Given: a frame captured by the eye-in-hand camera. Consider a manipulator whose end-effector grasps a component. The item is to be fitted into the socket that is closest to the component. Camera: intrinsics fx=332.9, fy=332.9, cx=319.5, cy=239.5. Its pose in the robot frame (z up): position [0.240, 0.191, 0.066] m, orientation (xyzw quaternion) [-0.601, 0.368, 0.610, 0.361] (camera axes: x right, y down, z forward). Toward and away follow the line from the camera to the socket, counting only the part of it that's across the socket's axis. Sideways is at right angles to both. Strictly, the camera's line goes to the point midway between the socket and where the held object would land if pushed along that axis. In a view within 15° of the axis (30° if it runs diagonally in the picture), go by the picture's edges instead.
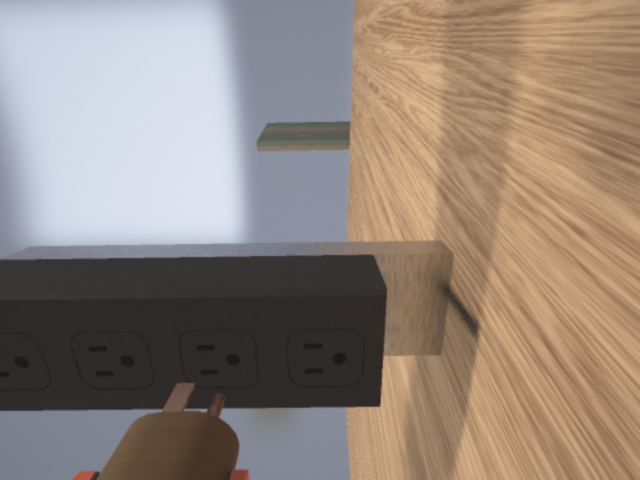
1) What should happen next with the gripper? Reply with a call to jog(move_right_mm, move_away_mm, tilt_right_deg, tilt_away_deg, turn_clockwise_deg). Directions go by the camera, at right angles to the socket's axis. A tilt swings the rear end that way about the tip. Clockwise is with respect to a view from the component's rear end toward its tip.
jog(0.0, 0.0, 0, 0, 0)

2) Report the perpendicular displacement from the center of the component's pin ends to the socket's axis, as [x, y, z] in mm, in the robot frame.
[0.0, 0.0, 0.0]

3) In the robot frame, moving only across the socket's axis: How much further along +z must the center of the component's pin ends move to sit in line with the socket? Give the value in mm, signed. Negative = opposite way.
0

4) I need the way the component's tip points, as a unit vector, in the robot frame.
[-0.15, 0.99, 0.00]

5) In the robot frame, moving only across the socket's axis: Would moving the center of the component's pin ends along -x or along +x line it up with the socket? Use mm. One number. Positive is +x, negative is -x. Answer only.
0

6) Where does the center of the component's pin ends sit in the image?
(203, 397)

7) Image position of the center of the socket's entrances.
(219, 360)

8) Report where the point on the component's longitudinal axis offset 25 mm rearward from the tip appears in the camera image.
(175, 463)

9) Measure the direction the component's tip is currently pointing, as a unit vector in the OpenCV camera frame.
[0.00, -0.33, 0.94]

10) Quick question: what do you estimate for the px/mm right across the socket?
2.4

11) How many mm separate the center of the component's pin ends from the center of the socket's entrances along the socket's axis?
21 mm

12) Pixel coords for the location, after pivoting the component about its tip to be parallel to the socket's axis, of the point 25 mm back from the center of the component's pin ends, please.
(175, 463)

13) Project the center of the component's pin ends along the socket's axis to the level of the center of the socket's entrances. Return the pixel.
(219, 360)
